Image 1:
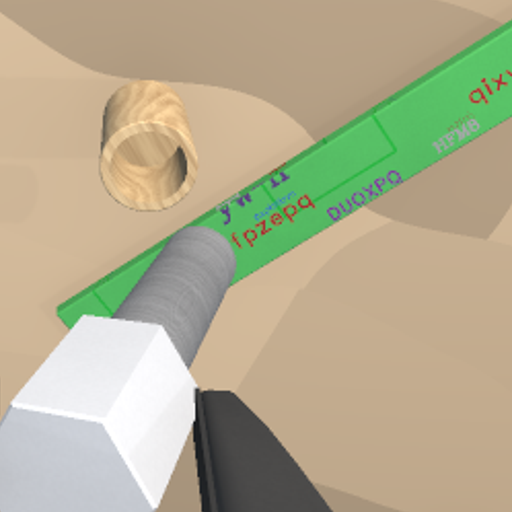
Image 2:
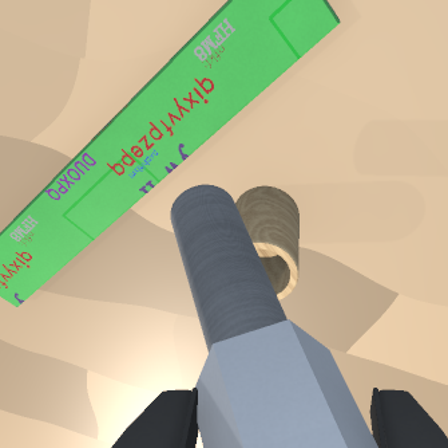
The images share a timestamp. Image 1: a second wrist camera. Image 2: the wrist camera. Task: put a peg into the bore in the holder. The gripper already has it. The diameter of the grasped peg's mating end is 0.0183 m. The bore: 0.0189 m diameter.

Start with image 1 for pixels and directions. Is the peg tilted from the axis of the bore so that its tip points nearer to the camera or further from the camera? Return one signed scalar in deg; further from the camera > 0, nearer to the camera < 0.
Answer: 9
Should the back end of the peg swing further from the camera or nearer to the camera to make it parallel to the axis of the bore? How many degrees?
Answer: further, 9 degrees
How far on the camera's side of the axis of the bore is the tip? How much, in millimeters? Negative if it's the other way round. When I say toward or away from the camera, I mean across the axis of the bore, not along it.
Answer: -25
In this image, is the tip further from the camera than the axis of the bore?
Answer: yes
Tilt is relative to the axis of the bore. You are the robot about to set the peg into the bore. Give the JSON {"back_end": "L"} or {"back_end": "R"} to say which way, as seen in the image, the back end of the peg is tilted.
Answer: {"back_end": "L"}
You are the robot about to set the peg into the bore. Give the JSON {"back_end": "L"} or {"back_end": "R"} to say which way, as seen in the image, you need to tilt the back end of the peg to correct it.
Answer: {"back_end": "R"}
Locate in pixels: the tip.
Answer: (199, 260)
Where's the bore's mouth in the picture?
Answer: (148, 167)
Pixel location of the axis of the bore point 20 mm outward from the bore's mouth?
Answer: (151, 203)
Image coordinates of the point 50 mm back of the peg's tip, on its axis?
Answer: (138, 361)
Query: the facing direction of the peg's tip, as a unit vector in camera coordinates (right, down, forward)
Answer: [0.34, -0.22, 0.92]
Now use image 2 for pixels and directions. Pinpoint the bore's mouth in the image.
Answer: (260, 274)
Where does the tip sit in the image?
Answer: (203, 214)
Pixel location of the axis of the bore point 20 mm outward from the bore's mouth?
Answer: (255, 316)
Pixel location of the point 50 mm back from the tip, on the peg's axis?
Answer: (251, 342)
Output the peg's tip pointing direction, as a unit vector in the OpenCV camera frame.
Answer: [-0.33, -0.69, 0.65]
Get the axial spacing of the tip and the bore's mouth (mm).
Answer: 3 mm
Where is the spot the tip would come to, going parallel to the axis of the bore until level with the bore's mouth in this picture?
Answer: (205, 208)
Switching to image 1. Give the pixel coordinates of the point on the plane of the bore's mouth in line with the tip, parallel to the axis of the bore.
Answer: (198, 253)
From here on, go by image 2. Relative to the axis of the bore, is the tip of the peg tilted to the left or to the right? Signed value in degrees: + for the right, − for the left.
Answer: -20
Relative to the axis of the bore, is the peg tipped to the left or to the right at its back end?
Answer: right
